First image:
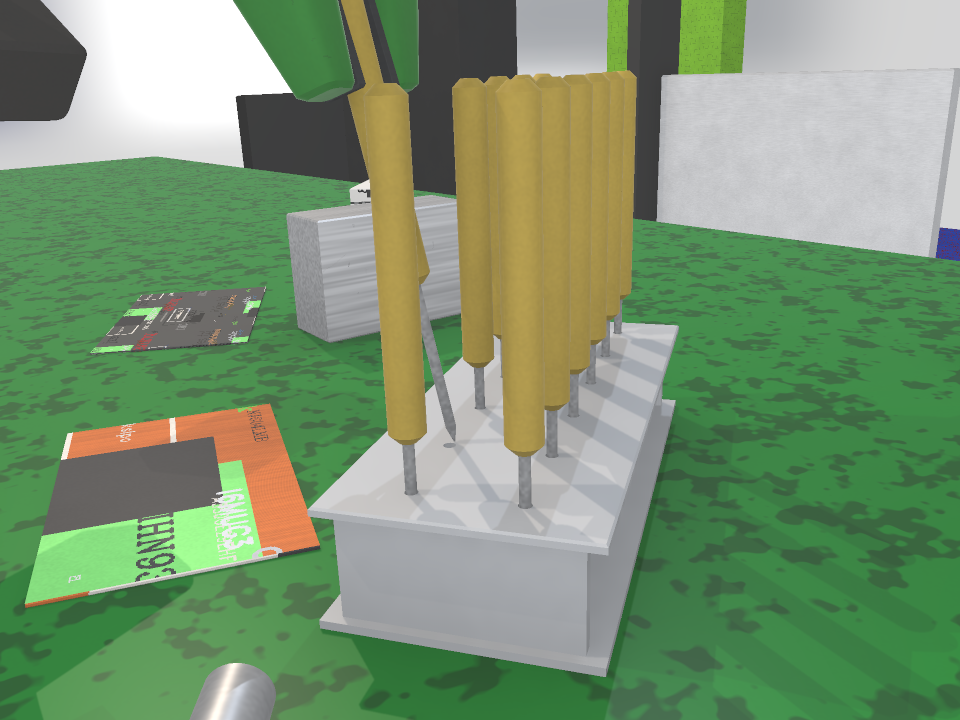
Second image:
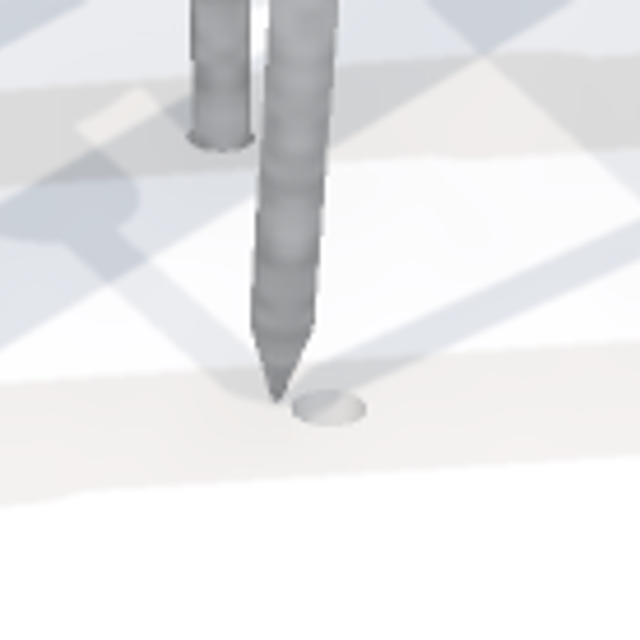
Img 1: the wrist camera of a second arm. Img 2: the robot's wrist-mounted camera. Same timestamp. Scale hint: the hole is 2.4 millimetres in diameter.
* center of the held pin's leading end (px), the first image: (454, 441)
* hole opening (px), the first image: (449, 445)
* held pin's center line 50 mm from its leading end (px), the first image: (388, 179)
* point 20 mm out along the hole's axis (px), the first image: (444, 344)
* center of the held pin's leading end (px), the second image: (276, 399)
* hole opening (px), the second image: (328, 408)
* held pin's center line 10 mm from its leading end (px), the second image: (294, 138)
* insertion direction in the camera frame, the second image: [-0.05, 0.78, 0.62]
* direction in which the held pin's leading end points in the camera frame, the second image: [-0.11, 0.65, 0.75]
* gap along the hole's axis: 0 mm
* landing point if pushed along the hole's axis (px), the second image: (276, 404)
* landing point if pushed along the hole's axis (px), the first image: (454, 442)

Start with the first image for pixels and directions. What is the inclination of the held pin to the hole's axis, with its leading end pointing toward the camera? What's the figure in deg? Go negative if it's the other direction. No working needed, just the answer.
3

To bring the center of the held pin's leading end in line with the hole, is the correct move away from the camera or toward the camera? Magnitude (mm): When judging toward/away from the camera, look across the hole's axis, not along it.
toward, 1 mm

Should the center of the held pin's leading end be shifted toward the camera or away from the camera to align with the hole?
toward

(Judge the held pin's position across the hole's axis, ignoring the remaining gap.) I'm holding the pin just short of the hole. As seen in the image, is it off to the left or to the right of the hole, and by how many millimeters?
To the right, 1 mm

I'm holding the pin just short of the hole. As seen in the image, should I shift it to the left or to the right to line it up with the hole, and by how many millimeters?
To the left, 1 mm

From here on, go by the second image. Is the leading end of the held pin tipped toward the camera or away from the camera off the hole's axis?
away

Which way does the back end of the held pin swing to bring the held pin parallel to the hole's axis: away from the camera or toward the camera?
away
